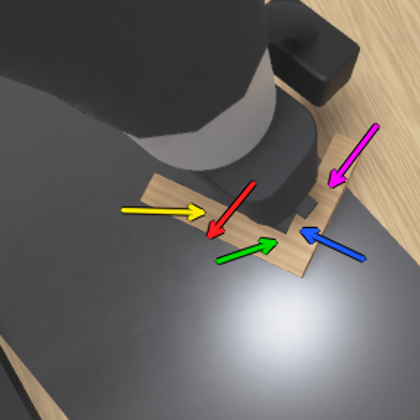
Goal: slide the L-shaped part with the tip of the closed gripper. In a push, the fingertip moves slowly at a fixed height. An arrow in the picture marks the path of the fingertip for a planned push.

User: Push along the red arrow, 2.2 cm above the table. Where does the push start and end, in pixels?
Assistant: From (253, 183) to (210, 235)

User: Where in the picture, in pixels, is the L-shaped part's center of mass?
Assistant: (268, 213)

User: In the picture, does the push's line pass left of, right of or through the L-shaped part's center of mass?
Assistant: Left of it

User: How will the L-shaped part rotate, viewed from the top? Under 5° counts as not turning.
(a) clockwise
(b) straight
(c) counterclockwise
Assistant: c
